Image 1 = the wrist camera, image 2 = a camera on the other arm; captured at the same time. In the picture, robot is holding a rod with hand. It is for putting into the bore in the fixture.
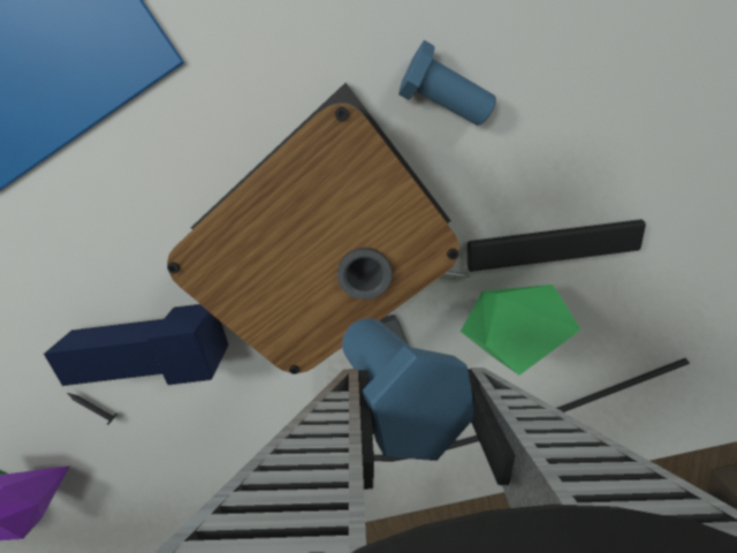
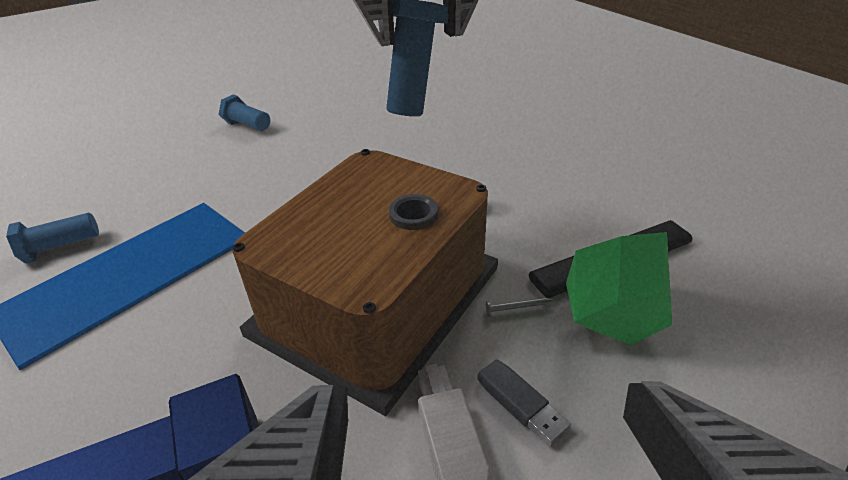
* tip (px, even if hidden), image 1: x=365, y=341
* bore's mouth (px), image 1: x=364, y=276
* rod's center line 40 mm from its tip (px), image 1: x=427, y=411
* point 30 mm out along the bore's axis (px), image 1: x=368, y=316
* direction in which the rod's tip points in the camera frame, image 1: [-0.30, -0.15, 0.94]
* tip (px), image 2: x=404, y=113
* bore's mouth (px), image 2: x=413, y=207
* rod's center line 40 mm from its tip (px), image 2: x=418, y=2
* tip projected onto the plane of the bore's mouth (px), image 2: x=409, y=207
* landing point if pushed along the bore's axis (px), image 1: x=361, y=274
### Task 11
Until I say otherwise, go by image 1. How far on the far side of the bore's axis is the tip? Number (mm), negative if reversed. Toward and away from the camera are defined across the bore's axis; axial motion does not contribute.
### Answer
-0.9
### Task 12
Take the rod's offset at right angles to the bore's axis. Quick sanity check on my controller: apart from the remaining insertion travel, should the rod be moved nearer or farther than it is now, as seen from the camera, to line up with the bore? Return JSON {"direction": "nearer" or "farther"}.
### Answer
{"direction": "farther"}
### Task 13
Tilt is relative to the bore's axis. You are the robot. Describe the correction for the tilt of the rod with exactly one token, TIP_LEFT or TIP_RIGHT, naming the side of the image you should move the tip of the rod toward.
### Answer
TIP_RIGHT
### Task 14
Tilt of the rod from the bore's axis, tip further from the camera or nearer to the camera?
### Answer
further
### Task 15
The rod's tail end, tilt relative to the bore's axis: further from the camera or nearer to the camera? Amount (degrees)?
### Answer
nearer, 15°
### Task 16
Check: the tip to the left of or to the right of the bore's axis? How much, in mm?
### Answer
left, 1.4 mm
